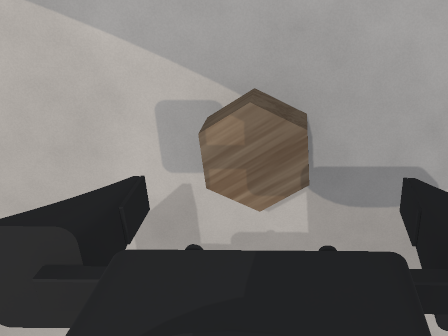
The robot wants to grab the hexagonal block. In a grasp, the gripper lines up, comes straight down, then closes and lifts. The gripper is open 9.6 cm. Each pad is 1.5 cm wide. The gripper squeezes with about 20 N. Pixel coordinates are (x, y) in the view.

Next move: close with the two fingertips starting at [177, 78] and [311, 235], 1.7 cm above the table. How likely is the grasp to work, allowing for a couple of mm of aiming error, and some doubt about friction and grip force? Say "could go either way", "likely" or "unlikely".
could go either way
